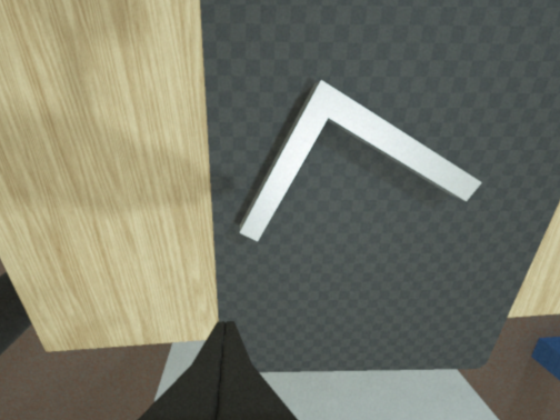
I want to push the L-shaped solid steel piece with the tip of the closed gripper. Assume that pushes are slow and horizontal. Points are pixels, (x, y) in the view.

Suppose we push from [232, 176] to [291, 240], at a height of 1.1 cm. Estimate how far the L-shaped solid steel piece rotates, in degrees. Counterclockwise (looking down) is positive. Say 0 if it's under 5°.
27
